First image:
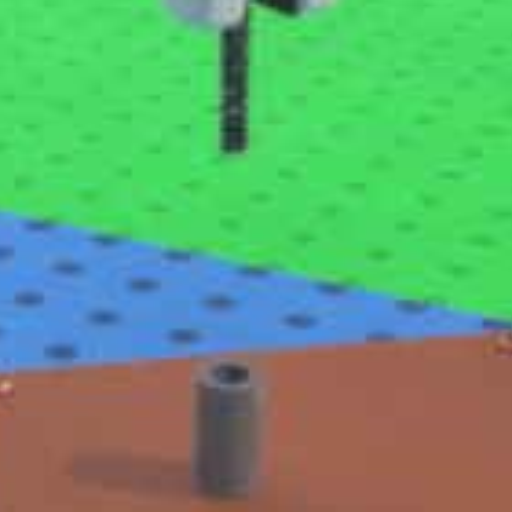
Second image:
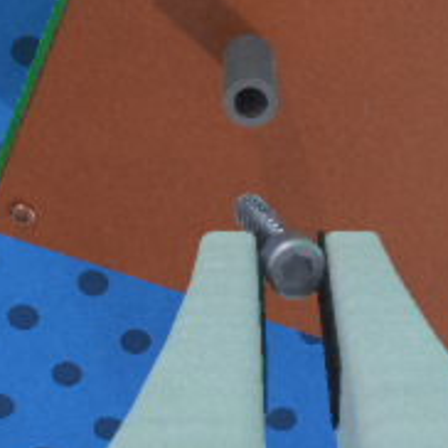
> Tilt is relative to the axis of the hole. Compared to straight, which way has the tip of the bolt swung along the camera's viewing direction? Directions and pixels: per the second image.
Away from the camera

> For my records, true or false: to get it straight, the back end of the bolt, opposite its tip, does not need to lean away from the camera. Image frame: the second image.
False

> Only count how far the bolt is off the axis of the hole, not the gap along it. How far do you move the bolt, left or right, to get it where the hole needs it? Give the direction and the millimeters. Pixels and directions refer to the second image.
0.6 mm right

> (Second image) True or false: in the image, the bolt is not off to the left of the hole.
False

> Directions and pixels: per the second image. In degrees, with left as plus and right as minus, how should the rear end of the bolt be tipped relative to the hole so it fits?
+12°

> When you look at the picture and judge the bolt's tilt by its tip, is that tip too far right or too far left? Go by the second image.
The tip is too far left.
